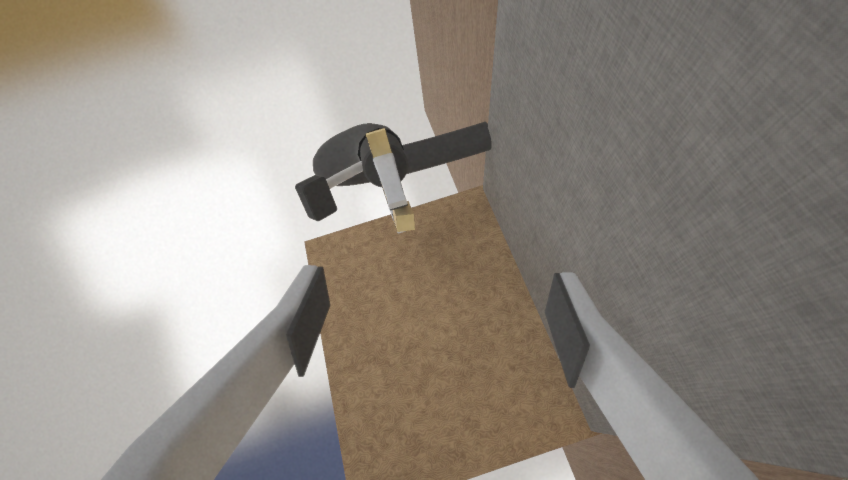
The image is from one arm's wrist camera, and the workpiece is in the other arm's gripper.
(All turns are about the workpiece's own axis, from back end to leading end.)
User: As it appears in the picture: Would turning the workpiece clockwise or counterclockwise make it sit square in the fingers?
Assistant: counterclockwise
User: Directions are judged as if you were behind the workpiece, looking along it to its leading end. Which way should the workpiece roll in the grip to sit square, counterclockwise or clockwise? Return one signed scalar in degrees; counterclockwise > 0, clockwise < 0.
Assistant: -10
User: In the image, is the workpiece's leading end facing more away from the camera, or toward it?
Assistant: toward
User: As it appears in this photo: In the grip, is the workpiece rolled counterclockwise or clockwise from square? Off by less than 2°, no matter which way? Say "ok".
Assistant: clockwise
